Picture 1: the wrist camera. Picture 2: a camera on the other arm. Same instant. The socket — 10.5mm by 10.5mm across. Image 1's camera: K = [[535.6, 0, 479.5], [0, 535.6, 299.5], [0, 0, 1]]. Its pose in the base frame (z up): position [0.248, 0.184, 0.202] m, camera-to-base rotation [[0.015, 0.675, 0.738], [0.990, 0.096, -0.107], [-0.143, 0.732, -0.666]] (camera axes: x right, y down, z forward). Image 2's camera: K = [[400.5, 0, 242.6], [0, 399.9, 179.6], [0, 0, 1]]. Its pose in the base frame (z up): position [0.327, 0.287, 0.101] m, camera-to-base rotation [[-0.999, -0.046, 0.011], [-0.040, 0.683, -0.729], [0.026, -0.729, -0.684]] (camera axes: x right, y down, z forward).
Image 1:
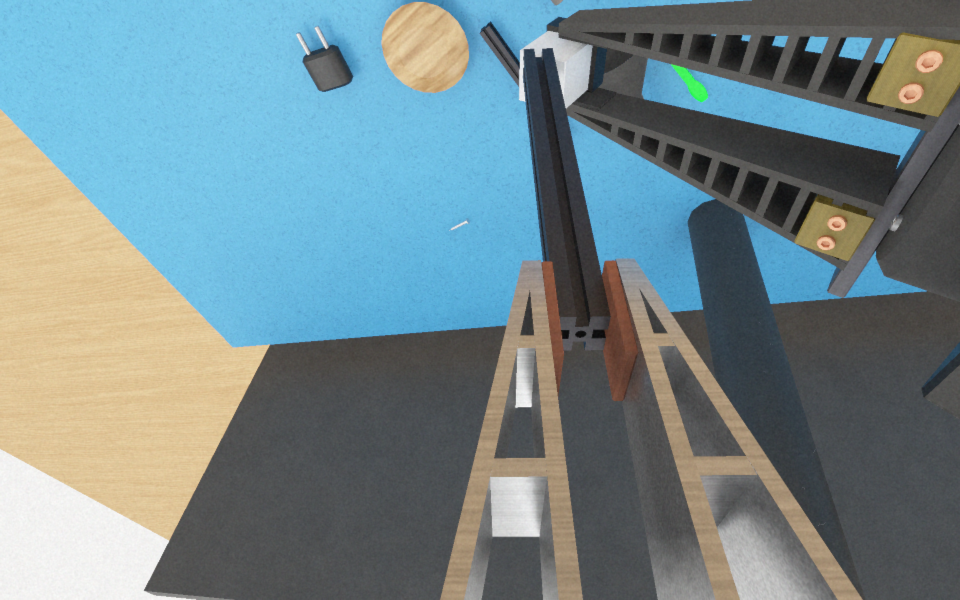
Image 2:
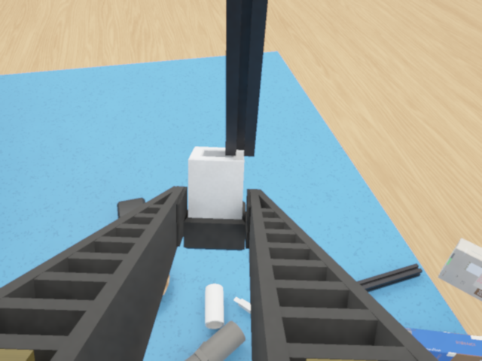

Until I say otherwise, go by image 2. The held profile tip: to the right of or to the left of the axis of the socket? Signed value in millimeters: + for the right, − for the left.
7.8
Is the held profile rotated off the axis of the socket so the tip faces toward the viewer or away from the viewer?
Away
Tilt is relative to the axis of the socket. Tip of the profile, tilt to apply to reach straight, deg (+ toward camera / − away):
34°
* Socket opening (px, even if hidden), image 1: (540, 81)
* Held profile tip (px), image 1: (537, 63)
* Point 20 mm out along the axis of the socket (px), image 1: (511, 104)
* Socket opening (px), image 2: (217, 153)
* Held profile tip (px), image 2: (240, 145)
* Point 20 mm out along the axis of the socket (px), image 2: (219, 95)
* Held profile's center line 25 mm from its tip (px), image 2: (242, 88)
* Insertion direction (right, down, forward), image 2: [-0.04, 0.95, 0.30]
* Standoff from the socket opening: 3.0 mm
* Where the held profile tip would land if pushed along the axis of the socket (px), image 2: (239, 153)
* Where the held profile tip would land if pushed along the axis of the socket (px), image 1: (541, 60)
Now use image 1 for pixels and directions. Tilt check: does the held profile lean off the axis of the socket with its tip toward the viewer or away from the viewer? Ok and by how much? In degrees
26° away
